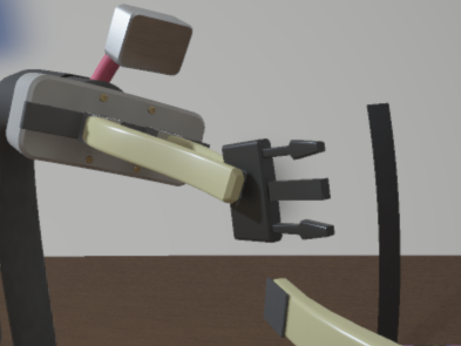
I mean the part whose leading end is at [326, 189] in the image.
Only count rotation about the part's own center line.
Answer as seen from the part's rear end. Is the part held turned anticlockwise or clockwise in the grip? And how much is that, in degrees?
18° clockwise
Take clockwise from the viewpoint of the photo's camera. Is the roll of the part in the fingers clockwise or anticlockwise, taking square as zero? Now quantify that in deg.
18° anticlockwise
